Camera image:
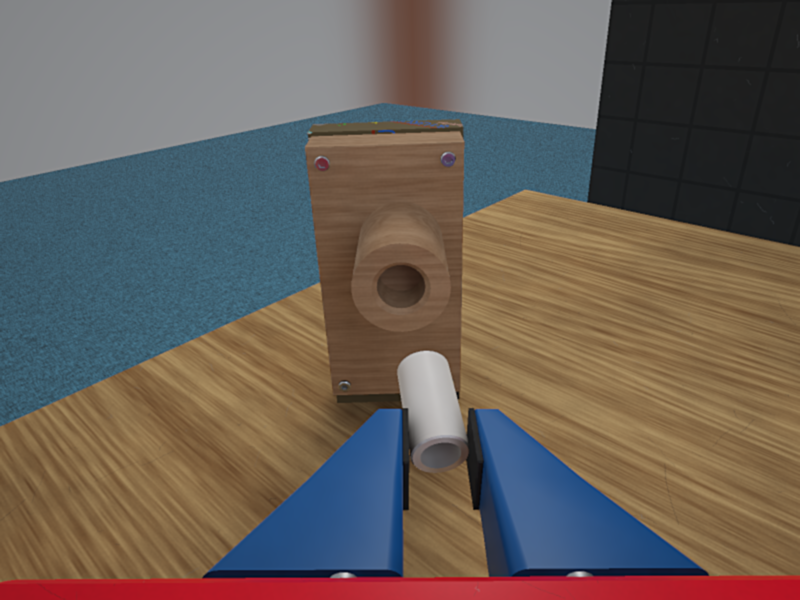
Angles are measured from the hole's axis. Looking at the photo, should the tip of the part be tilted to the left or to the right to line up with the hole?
To the right.
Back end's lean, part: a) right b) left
a
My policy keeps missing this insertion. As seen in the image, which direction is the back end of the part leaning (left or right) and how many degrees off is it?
Right, 6.2 degrees
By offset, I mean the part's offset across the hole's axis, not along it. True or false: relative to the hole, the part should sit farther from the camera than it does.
False
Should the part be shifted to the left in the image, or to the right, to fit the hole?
It should be shifted to the left.
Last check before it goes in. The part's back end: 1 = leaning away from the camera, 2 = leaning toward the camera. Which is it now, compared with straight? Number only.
1
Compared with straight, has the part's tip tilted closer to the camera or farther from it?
Closer to the camera.
